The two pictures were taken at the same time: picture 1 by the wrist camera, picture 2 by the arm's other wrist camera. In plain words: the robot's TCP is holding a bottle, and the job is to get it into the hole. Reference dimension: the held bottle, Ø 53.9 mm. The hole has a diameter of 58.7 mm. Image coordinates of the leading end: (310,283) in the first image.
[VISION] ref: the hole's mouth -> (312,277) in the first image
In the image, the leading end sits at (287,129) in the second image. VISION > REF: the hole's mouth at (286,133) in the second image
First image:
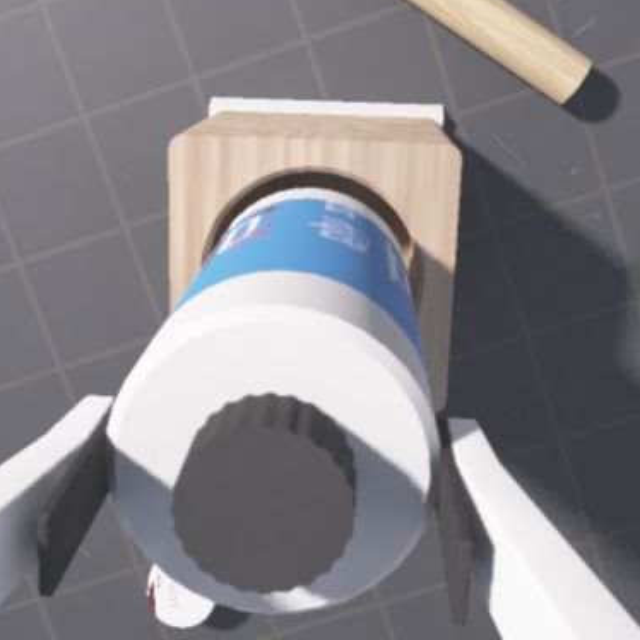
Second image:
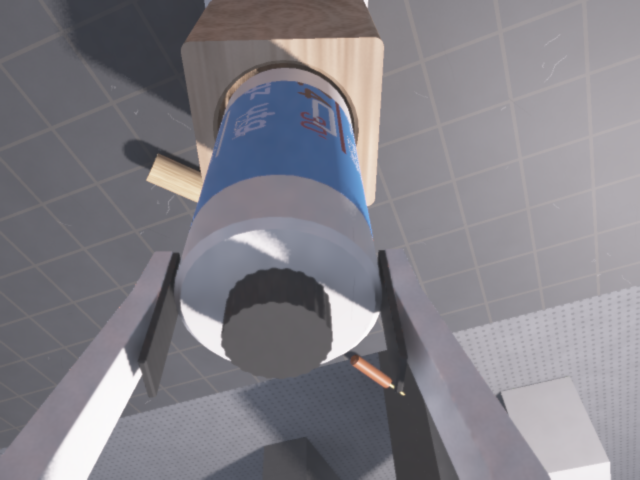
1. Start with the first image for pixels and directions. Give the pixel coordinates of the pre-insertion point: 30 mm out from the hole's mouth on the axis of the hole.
(305,311)

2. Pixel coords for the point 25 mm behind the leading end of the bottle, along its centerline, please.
(304,311)

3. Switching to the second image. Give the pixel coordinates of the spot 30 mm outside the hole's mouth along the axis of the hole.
(284,167)

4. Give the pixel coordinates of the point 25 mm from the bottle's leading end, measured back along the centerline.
(286,157)

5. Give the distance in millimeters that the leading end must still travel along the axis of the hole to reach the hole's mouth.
0.2 mm

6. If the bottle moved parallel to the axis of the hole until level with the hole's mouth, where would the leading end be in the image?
(287,129)

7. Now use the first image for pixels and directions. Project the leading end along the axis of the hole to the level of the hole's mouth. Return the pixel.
(310,283)

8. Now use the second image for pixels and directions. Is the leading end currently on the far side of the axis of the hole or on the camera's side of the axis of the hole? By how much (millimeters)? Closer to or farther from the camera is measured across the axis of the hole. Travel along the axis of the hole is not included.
1.8 mm to the camera's side

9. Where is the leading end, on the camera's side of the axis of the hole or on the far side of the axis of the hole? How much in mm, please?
1.8 mm to the camera's side
